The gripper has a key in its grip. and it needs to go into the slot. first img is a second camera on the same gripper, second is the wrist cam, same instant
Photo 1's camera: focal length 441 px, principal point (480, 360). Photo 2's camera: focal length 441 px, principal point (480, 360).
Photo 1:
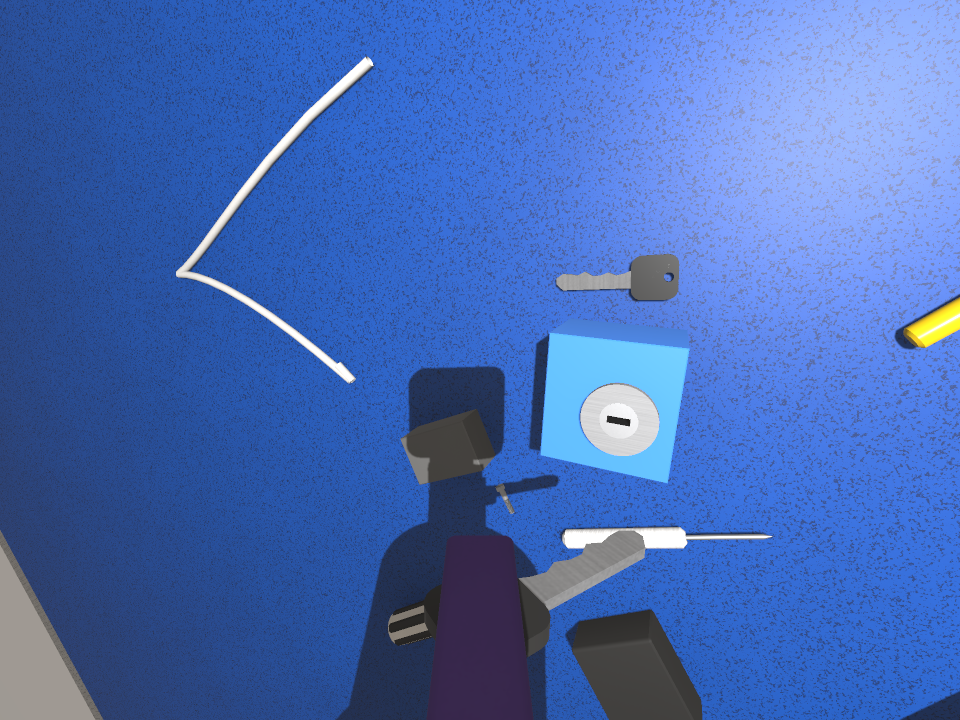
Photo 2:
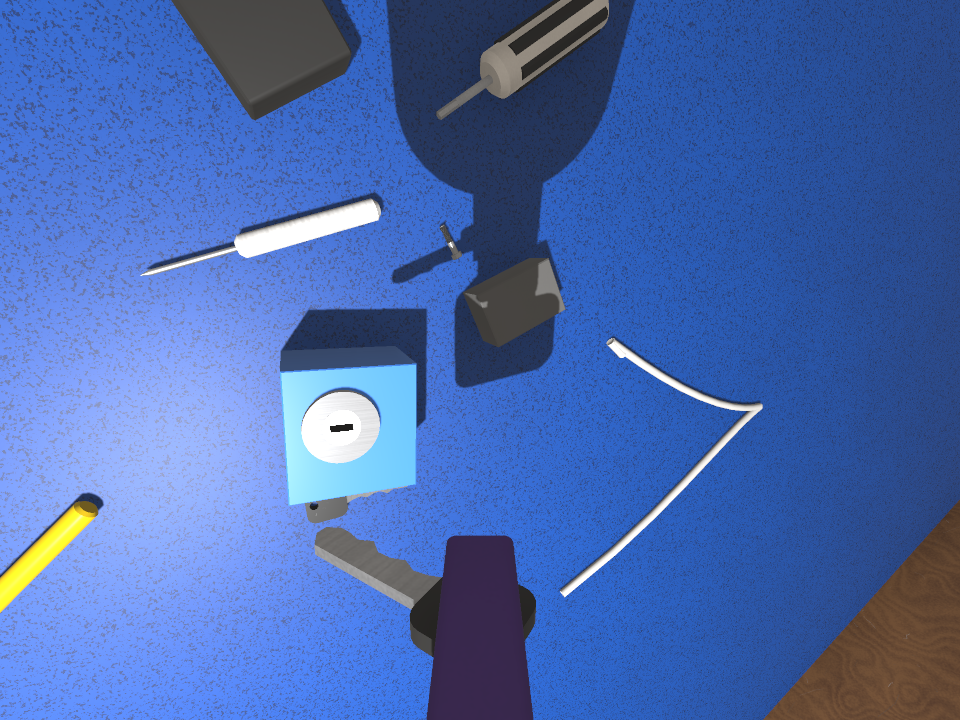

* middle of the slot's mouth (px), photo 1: (618, 420)
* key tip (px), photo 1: (637, 538)
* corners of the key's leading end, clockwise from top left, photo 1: (633, 530), (642, 536), (641, 546), (632, 540)
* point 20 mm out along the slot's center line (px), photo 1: (611, 441)
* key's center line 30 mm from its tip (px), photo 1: (538, 588)
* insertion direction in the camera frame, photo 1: [0.40, -0.23, 0.89]
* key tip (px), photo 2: (321, 534)
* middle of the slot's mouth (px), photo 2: (342, 428)
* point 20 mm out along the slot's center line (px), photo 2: (348, 448)
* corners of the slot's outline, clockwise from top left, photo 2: (330, 425), (353, 423), (353, 430), (330, 432)
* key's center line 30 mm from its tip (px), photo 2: (421, 587)
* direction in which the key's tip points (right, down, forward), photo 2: [-0.84, -0.14, 0.52]
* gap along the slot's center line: 69.4 mm
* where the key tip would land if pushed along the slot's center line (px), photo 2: (307, 429)
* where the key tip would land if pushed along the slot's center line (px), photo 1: (652, 429)
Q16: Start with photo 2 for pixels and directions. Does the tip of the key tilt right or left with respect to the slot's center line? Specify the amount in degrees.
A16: left, 33 deg
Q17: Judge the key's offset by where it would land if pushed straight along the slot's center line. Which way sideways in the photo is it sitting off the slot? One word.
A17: left
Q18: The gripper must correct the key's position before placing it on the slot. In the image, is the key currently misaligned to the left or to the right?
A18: To the left
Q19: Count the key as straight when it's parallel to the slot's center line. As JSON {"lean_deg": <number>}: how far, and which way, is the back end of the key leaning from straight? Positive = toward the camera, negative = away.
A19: {"lean_deg": -6}
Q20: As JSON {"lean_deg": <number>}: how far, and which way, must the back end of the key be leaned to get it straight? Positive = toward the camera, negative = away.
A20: {"lean_deg": 6}
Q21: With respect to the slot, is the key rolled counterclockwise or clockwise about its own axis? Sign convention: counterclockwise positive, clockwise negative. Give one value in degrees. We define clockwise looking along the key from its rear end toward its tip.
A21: +2
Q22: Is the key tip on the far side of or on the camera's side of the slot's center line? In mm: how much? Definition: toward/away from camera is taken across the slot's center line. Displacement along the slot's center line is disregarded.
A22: camera's side, 2.8 mm
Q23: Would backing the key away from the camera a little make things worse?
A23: No
